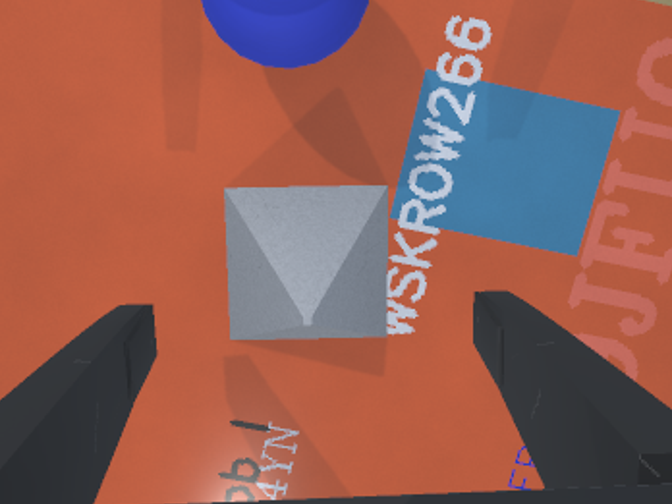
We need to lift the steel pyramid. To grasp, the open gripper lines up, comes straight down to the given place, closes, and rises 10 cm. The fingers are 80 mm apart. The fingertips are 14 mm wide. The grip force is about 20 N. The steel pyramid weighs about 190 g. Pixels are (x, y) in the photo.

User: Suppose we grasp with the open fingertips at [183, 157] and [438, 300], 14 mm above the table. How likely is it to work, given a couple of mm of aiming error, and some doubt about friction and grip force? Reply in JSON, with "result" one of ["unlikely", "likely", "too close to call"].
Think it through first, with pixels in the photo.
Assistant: Way in: clear.
The fingers overlap it by 7 mm from their tips.
They meet a corner or a slope.
That's too steep for friction to hold.
Answer: {"result": "unlikely"}
